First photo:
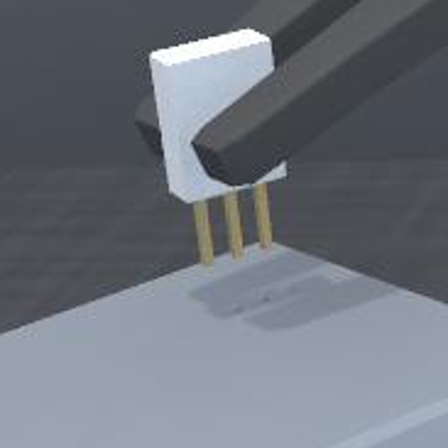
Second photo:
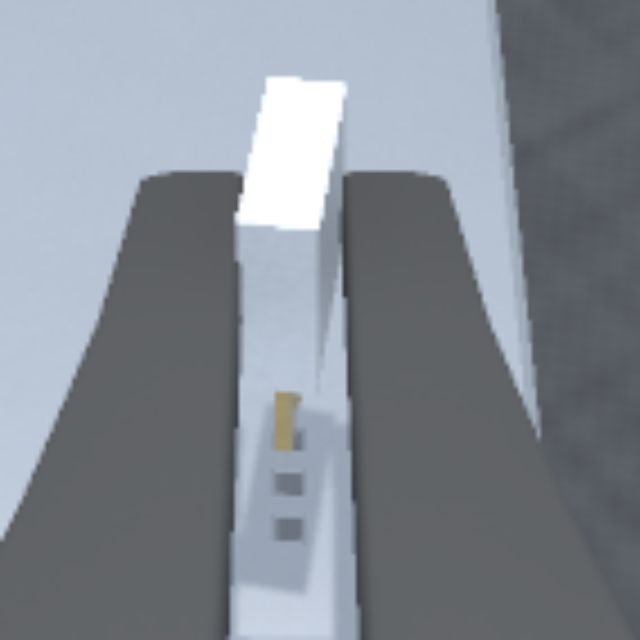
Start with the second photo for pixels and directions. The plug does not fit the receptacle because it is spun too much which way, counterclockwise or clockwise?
clockwise
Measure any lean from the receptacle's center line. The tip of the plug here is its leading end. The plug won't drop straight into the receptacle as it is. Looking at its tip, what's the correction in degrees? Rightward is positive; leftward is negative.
-3°
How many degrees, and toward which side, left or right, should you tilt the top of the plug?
3 degrees, right
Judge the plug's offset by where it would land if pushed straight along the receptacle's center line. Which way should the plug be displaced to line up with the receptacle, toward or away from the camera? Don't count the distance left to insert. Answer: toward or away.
toward
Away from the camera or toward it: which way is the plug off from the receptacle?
away
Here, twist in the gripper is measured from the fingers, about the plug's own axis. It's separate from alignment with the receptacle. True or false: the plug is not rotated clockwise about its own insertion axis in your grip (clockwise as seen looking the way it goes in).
False
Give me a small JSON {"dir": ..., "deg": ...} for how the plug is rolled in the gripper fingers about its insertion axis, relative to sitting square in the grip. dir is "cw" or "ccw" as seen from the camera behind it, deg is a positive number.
{"dir": "cw", "deg": 8}
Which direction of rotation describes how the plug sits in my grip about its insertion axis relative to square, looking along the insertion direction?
Clockwise
